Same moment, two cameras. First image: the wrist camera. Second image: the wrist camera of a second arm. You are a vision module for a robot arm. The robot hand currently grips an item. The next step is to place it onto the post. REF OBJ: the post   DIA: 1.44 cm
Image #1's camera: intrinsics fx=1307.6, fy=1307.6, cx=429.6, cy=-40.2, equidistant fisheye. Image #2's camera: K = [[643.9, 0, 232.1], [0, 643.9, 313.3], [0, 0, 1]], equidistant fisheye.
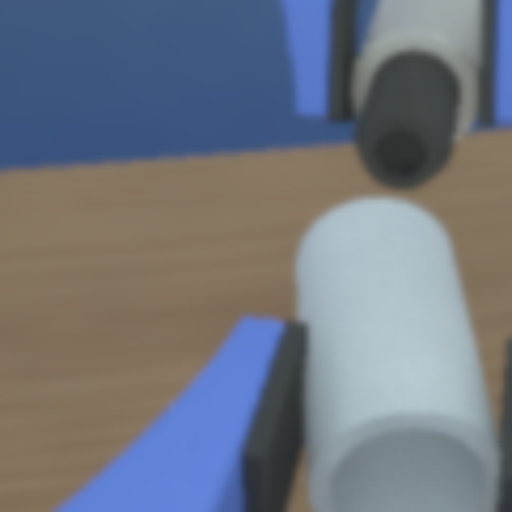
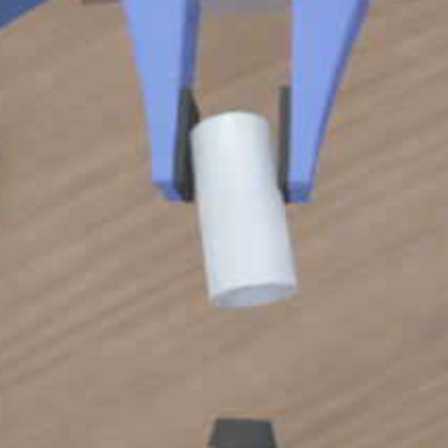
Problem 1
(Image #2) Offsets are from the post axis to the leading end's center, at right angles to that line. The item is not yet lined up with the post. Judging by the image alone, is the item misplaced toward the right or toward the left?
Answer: Toward the right
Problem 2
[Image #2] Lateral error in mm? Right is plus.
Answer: 1.0 mm
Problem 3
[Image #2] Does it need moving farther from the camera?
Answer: No.
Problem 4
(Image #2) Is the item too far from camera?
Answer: Yes
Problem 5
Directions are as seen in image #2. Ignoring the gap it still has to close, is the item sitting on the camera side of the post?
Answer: No
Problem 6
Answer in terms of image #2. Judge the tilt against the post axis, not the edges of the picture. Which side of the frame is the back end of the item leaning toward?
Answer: Left
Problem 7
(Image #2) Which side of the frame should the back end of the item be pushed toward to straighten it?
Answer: Right
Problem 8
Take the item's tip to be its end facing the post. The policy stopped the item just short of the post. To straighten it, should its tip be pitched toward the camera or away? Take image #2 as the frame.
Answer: Its tip should be pitched away from the camera.
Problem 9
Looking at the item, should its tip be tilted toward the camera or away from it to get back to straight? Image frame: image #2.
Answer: away
